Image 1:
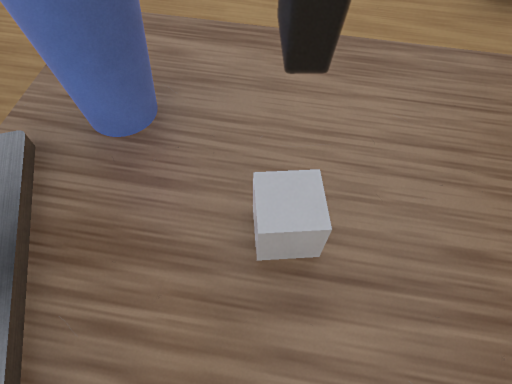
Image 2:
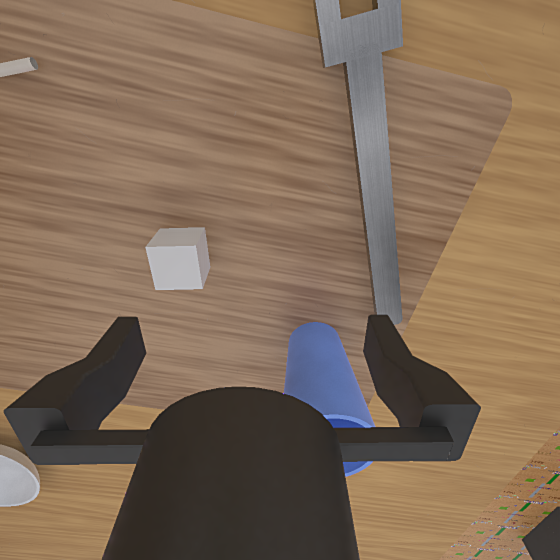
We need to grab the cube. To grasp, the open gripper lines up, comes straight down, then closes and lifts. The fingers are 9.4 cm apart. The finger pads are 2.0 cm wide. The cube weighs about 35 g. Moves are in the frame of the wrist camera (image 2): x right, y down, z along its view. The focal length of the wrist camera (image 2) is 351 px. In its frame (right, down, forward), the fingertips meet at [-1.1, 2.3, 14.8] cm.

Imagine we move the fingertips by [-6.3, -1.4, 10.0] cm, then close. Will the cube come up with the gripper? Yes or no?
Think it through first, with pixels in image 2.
Open fingertips: [109, 293] and [242, 292]
Their height above the table: 3.9 cm
Way in: clear.
Between the pads: nothing. They close 0.5 cm short of it.
Answer: No

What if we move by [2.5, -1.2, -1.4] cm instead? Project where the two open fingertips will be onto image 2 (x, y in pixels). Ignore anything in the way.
[193, 311] and [440, 310]

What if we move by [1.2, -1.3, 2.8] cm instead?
[187, 301] and [375, 300]
